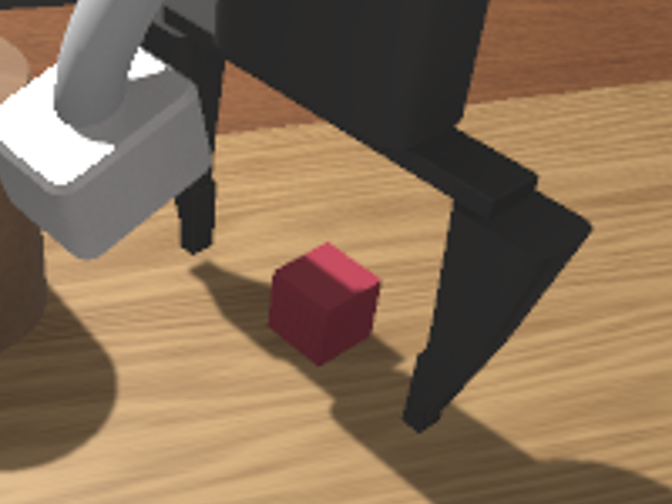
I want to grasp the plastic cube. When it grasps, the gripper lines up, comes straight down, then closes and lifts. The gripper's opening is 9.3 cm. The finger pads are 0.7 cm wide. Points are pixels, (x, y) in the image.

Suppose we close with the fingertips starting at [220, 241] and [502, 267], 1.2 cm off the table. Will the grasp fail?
Yes
